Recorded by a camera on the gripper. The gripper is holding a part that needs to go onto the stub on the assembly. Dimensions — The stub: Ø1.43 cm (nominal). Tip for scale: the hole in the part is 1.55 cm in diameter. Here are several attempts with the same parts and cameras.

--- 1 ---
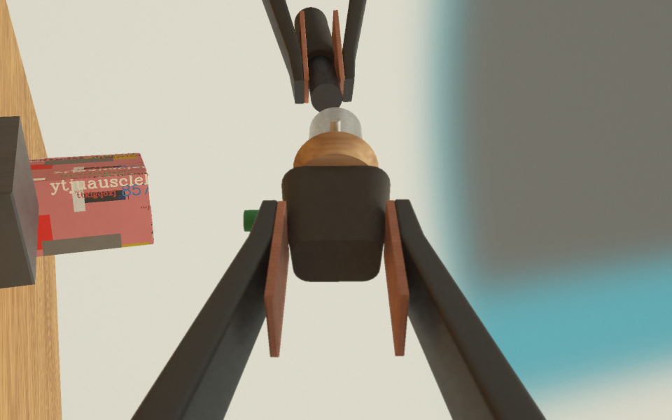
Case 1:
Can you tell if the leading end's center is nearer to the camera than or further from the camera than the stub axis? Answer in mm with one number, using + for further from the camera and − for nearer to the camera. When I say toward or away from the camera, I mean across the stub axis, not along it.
-5.2

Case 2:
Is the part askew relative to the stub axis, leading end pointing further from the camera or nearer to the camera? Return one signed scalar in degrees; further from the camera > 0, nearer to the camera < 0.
-1
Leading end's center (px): (335, 131)
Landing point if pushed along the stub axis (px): (326, 87)
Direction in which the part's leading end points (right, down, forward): [-0.01, -0.55, 0.83]

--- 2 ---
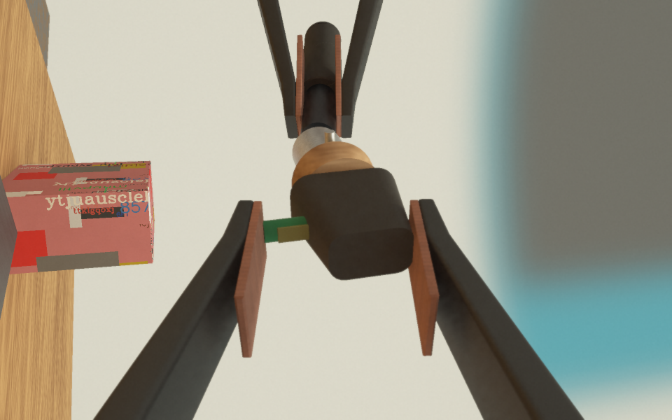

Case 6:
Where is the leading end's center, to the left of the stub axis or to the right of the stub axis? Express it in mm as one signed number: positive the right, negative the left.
0.0

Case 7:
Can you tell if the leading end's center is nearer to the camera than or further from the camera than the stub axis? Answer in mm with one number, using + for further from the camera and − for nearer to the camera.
-0.3

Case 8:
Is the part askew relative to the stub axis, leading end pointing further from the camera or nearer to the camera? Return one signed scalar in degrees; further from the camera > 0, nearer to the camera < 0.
8
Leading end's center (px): (317, 151)
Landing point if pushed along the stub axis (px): (318, 138)
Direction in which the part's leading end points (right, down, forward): [-0.22, -0.43, 0.87]

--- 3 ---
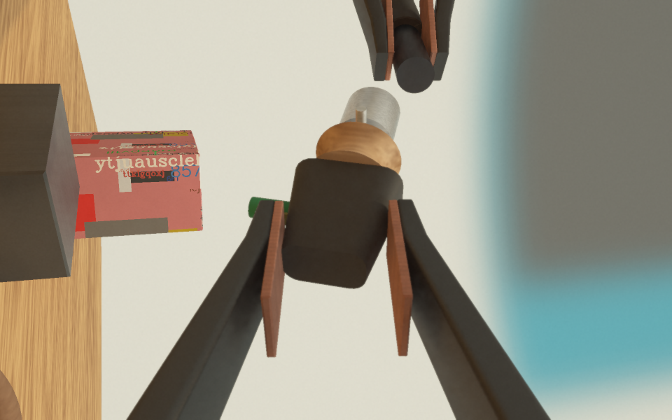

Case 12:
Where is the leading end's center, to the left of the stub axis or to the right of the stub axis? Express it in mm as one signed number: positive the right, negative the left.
-17.8

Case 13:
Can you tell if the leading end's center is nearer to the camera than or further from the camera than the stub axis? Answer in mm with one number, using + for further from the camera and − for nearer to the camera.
4.5

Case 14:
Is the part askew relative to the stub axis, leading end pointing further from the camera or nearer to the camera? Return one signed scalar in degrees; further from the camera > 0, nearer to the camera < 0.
-6
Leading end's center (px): (373, 110)
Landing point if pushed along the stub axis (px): (371, 97)
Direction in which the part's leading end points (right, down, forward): [0.22, -0.66, 0.72]

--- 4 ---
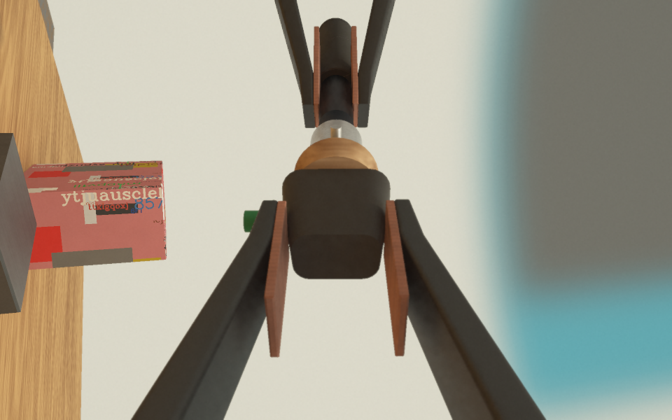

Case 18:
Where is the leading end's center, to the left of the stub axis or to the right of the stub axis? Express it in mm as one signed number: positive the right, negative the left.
0.0

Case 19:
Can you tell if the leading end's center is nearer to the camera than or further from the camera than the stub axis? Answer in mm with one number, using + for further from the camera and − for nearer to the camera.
0.1

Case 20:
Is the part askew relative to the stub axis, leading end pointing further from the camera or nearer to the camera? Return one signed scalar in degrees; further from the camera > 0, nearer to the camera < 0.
4
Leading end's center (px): (336, 143)
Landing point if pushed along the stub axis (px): (336, 126)
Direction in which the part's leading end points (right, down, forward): [0.00, -0.48, 0.88]

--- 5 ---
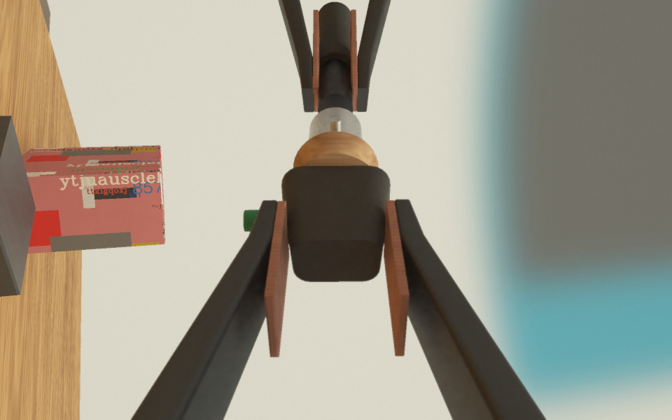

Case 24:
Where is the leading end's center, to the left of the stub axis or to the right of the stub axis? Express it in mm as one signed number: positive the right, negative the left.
0.0

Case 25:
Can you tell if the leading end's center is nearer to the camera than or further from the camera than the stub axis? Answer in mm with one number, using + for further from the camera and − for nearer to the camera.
0.0

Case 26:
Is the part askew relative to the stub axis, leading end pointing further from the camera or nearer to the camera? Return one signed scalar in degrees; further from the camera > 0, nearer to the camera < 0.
0
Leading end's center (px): (335, 131)
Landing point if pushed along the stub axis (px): (335, 110)
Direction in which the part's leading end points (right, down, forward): [-0.01, -0.55, 0.83]

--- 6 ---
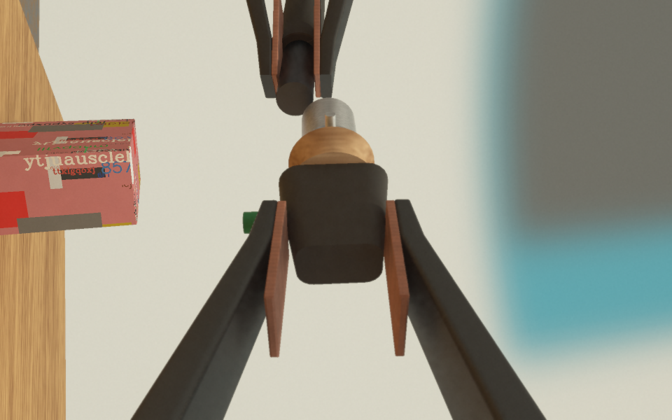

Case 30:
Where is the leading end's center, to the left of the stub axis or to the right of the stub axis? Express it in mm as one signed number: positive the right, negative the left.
13.1

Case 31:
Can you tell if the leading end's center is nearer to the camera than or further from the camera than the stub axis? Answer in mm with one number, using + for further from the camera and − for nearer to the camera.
3.5

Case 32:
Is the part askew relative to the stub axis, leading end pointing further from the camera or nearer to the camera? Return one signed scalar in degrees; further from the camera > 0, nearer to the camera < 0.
0
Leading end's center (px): (328, 121)
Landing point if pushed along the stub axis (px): (328, 110)
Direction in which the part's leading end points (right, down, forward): [-0.05, -0.61, 0.79]

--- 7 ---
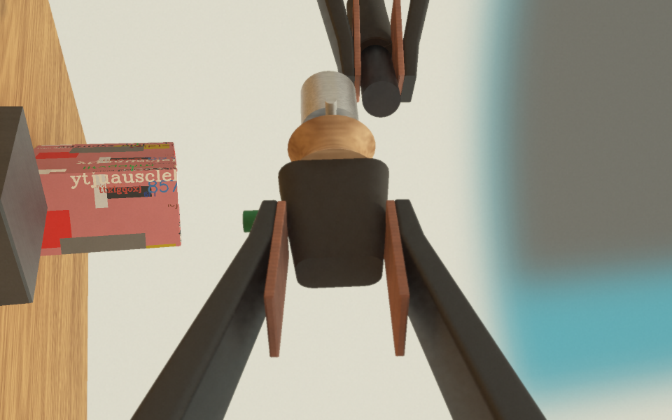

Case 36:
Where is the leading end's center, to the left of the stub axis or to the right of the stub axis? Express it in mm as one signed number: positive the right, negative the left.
-19.2

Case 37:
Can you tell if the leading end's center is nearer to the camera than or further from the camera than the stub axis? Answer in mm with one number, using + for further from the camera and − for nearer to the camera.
-5.4

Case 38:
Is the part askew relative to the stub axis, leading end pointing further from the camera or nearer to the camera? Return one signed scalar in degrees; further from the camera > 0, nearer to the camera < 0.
-15
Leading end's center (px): (328, 93)
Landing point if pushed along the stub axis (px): (328, 90)
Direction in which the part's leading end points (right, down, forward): [-0.05, -0.75, 0.66]
